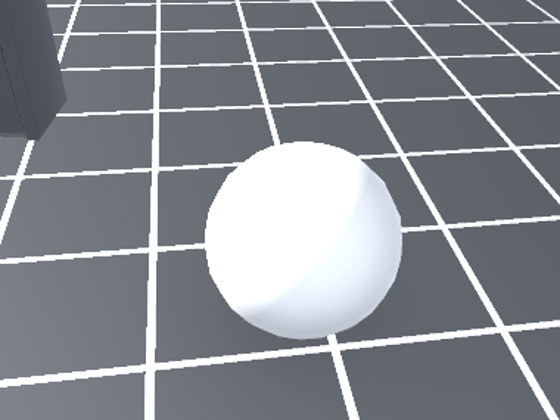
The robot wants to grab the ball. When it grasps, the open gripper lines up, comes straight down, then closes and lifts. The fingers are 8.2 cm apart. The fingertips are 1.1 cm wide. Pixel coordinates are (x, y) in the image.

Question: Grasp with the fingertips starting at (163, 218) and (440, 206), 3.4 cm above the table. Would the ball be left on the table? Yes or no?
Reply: No
